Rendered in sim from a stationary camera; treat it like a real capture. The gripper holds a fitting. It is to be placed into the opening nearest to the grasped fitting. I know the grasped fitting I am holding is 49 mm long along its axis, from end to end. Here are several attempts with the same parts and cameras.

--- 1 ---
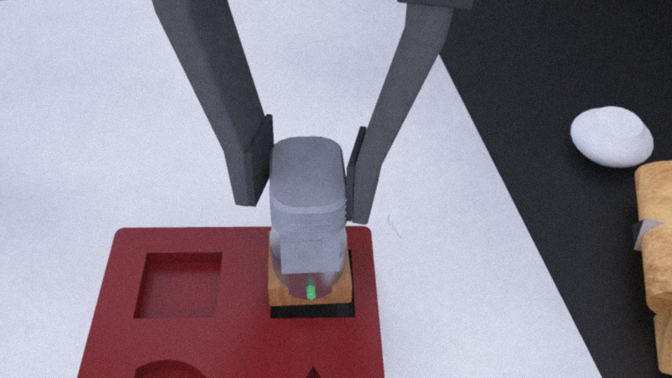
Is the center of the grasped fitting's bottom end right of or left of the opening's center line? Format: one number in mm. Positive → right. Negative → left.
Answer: -1.3

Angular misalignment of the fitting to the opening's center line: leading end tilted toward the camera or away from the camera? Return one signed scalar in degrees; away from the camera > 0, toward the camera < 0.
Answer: -7.9

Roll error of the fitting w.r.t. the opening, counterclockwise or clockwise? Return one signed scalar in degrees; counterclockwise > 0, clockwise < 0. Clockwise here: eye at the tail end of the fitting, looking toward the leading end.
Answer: 2.1

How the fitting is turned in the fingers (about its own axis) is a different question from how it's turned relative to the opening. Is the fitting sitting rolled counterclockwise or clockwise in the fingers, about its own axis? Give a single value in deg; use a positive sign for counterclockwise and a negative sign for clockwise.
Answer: 16.0

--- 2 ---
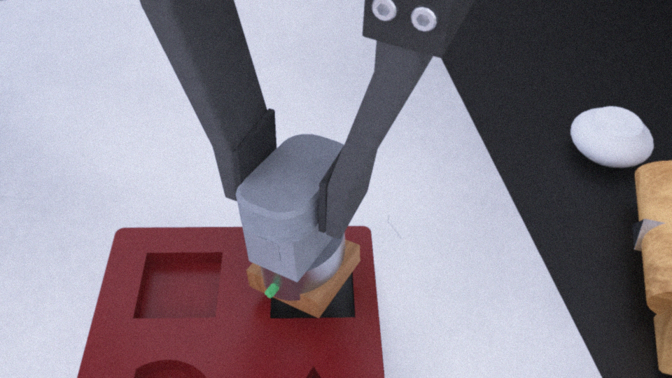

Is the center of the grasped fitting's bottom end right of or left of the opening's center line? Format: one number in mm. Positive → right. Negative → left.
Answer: -2.4

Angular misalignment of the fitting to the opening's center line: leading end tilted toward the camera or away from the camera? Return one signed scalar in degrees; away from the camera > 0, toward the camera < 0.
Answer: -5.6

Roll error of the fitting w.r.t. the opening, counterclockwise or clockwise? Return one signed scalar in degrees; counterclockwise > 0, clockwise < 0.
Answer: -32.1

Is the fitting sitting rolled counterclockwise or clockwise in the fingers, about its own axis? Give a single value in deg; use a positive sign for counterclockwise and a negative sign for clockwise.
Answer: -6.2

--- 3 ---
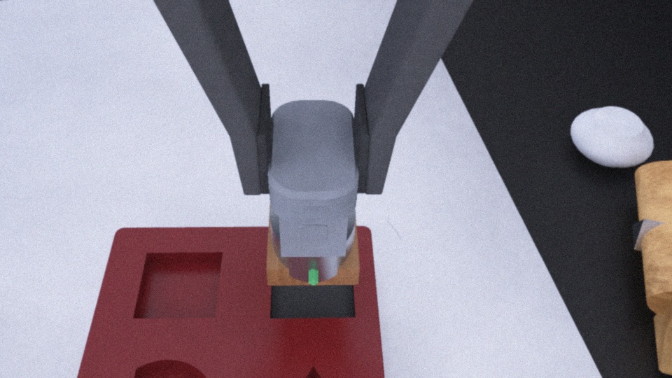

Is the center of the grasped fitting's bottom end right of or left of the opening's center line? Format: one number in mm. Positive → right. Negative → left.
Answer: 0.0

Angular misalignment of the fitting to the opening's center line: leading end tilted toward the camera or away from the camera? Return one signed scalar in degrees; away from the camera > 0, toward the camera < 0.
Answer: 0.0

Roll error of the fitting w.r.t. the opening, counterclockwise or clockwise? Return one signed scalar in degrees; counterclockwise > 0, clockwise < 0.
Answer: 0.0

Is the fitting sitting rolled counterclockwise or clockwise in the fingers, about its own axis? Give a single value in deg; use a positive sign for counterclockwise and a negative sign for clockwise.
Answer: 0.0

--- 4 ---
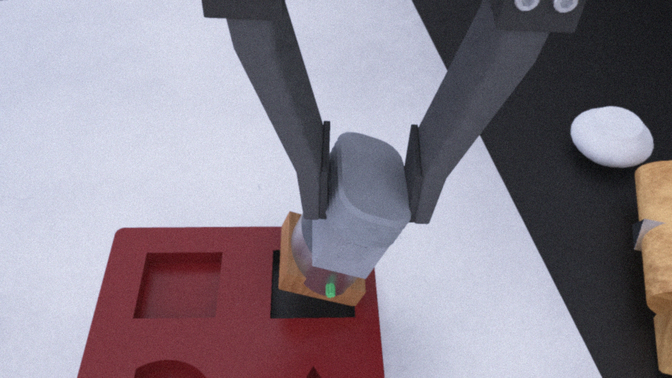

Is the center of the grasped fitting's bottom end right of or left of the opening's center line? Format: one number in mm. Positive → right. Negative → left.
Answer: 1.3

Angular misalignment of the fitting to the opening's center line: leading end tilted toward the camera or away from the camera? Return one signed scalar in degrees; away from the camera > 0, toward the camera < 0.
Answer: -3.1

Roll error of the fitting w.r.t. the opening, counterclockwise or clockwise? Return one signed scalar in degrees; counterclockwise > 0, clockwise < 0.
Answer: -1.2

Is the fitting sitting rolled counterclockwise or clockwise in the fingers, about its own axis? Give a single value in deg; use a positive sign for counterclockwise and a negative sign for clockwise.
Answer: 3.0
